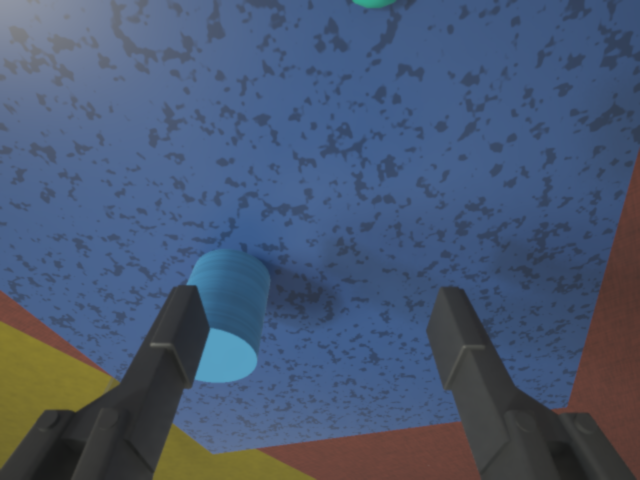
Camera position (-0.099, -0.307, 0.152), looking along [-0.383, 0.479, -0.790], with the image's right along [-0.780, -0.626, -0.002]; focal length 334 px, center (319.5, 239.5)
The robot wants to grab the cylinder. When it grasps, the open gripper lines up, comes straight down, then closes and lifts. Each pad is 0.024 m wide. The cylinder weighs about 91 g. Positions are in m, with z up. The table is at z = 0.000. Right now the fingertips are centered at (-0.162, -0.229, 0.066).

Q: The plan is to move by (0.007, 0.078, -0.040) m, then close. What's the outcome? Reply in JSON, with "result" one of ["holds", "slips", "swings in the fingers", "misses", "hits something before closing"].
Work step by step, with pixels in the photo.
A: Open fingertips: (150, 318) and (300, 319)
Their height above the table: 0.026 m
Way in: clear.
The fingers overlap it by 0.030 m from their tips.
Width at the pads: 0.047 m
Once gripped, the pads press on it head-on.
Weight: about 91 g
Center of mass: (222, 313), 0.009 m horizontally from the middle of where it's gripped
The pads can hold that.
Answer: {"result": "holds"}
